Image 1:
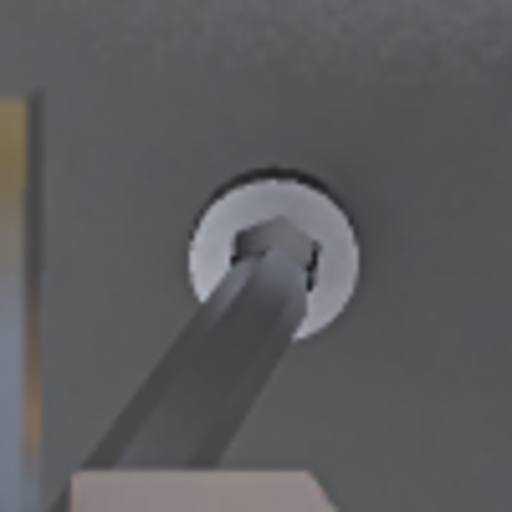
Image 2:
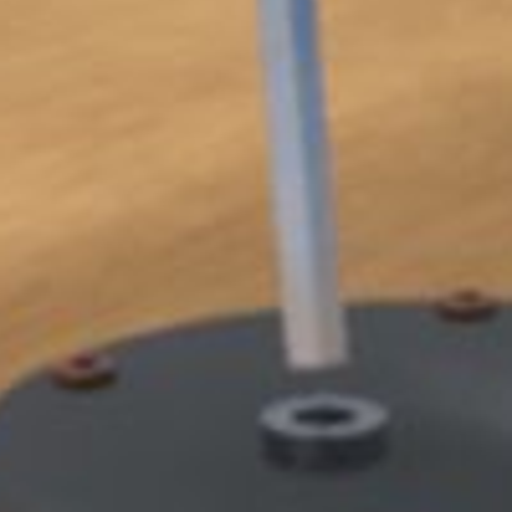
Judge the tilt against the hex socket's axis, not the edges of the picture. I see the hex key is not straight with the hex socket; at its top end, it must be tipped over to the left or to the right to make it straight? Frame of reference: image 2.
It must be tipped to the right.
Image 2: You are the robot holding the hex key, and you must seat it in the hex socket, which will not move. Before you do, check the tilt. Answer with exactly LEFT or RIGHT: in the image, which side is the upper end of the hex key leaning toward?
LEFT
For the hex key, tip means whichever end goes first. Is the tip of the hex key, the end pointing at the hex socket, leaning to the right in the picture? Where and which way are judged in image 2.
Yes
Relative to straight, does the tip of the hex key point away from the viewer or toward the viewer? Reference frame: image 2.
toward
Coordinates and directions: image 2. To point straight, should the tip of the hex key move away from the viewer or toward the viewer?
away
